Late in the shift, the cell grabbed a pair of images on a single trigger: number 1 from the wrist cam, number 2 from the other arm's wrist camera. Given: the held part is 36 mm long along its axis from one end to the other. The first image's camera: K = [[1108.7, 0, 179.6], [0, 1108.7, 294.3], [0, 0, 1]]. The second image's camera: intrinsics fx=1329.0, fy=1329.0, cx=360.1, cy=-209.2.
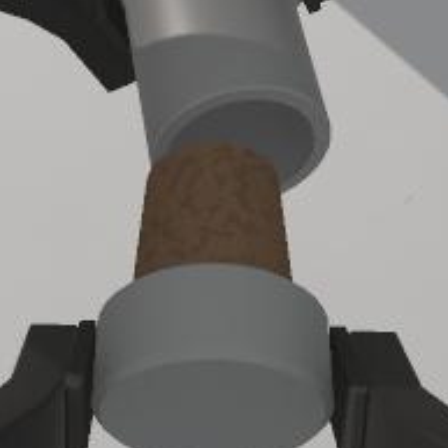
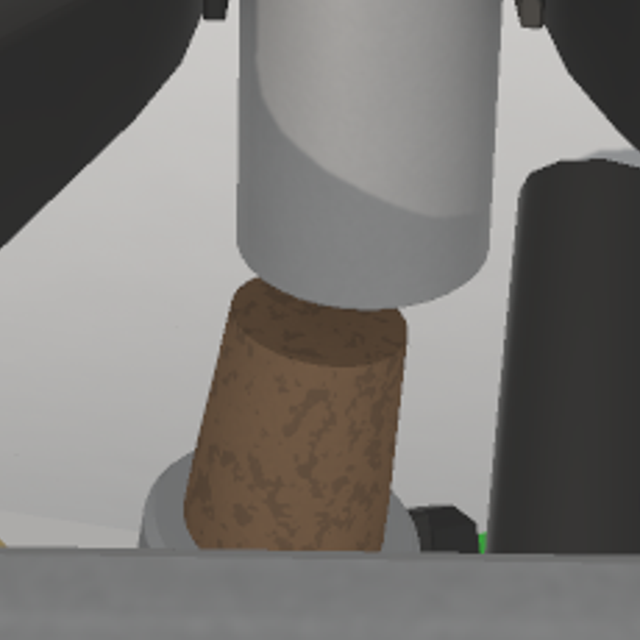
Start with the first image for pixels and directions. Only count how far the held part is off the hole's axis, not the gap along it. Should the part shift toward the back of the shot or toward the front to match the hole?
Toward the back
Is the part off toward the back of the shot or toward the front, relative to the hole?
Toward the front
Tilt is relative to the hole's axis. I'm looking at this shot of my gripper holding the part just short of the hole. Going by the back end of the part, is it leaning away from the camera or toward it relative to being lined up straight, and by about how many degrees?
Toward the camera, 2.3°
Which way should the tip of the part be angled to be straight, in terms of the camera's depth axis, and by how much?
Toward the camera, 2.3°
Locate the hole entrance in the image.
(241, 152)
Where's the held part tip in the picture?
(212, 186)
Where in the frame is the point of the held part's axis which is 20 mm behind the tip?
(212, 307)
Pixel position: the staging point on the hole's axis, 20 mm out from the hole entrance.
(267, 266)
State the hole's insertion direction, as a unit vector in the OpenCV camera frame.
[-0.14, -0.83, 0.54]
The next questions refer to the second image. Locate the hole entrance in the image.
(362, 238)
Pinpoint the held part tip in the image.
(319, 315)
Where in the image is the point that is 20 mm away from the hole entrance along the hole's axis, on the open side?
(357, 409)
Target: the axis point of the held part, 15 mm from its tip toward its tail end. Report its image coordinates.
(296, 450)
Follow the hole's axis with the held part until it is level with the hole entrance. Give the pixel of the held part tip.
(321, 255)
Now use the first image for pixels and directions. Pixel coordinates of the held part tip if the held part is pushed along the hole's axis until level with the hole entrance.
(205, 149)
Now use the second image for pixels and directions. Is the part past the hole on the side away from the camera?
No
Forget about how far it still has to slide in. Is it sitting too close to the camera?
Yes
